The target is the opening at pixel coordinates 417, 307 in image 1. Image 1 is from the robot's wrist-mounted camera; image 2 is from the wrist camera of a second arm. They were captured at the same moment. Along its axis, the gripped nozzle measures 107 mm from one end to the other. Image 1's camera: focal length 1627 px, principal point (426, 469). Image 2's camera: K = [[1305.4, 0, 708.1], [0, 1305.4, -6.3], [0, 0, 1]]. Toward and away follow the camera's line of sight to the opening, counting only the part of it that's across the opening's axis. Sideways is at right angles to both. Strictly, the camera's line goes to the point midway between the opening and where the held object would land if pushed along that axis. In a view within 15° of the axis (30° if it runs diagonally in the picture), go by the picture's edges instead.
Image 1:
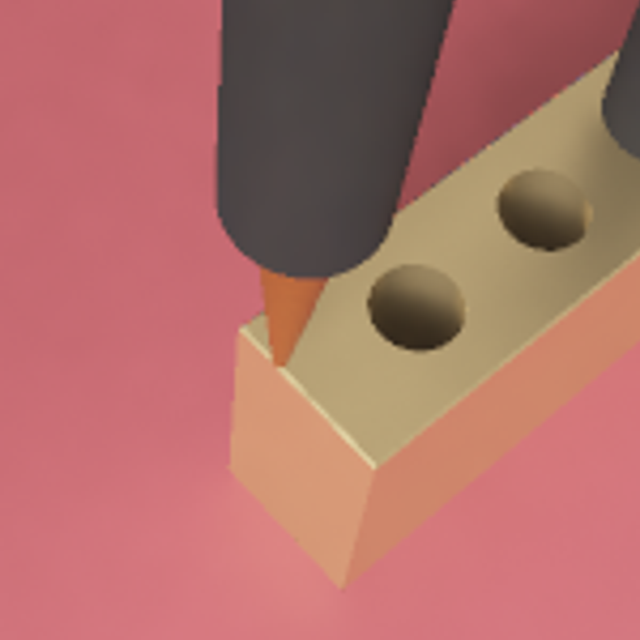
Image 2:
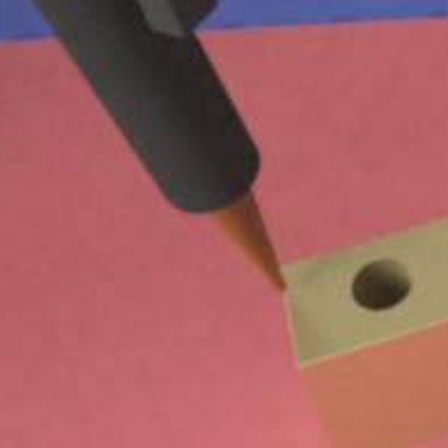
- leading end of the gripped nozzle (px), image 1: (280, 358)
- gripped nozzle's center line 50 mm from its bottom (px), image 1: (316, 132)
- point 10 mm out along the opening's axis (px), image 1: (429, 261)
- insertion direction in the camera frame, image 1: [-0.14, 0.39, 0.91]
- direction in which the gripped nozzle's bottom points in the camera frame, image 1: [-0.14, 0.29, 0.95]
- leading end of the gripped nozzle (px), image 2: (281, 287)
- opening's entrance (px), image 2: (382, 284)
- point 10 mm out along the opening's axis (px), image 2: (372, 252)
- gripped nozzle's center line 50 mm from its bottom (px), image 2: (187, 132)
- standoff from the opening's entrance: 2 mm
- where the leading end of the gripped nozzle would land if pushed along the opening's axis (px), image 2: (284, 294)
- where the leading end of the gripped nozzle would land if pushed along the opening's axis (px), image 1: (279, 368)
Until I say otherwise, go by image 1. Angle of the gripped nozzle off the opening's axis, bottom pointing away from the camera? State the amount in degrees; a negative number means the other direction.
+6.5
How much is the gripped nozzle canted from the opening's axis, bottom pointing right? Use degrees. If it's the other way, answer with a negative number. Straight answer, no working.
-1.3
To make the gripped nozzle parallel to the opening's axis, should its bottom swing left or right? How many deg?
right, 1.3°
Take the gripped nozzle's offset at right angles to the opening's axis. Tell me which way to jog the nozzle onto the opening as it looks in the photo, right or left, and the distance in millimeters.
Right, 13 millimeters
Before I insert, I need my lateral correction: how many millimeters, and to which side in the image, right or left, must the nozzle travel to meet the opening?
13 mm, right
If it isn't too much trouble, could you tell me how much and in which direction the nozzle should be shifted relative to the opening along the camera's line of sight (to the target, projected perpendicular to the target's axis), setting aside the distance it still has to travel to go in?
11 mm away from the camera
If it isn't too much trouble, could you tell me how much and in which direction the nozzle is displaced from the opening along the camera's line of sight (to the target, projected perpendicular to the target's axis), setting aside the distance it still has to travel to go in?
11 mm toward the camera
